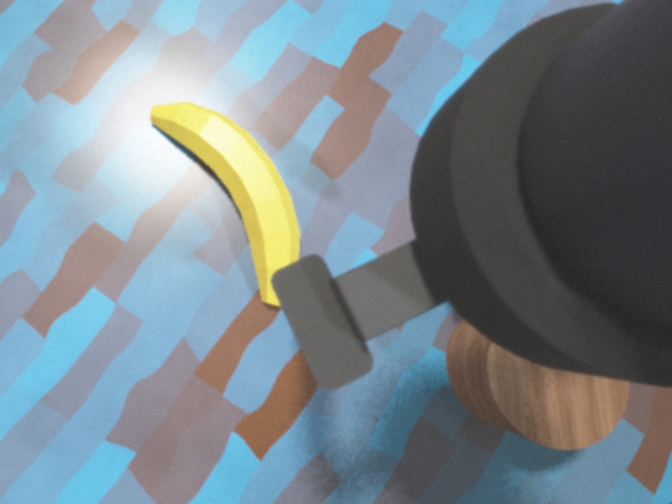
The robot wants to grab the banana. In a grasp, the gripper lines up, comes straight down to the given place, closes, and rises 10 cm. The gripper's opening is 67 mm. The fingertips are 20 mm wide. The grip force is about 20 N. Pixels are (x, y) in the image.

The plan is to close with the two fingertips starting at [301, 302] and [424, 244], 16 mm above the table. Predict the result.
The fingers miss it, and close on air.
